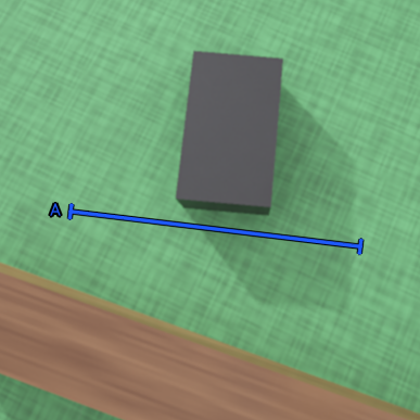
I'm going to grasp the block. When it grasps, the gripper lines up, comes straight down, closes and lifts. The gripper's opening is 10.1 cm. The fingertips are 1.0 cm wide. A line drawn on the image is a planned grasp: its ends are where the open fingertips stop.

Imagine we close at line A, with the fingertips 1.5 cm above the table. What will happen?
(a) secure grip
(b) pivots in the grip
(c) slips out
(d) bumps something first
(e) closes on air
e
